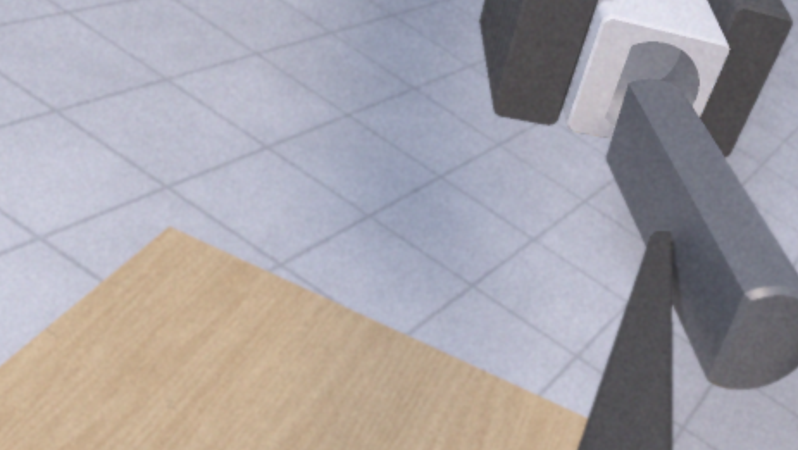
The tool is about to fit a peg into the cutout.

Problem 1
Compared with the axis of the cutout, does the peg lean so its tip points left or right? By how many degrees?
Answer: Left, 6°
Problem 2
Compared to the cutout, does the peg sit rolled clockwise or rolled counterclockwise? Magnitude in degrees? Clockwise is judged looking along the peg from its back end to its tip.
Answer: Counterclockwise, 1°
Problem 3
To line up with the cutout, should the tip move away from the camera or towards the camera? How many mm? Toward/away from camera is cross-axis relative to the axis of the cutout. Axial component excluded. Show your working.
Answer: Tip at (642, 124), cutout at (648, 89)
Gap along the axis ≈ 9.3 mm
Pushed straight in, it lands at (630, 86)
Its miss has a component of 8.5 px towards the camera
Scale that way ≈ 5.86 px/mm
Offset = 8.5 / 5.86 = 1.5 mm
Answer: Away, 1.5 mm
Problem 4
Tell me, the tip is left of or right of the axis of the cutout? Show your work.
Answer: Tip at (642, 124), cutout at (648, 89)
Gap along the axis ≈ 9.3 mm
Pushed straight in, it lands at (630, 86)
Its miss has a component of 15.9 px left
Scale that way ≈ 6.92 px/mm
Offset = 15.9 / 6.92 = 2.3 mm
Answer: Left
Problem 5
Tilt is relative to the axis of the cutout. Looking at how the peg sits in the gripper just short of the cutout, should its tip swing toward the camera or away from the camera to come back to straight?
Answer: Its tip should swing 4° toward the camera.
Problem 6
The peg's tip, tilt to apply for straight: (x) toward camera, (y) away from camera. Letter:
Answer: x
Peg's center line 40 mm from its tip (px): (739, 303)
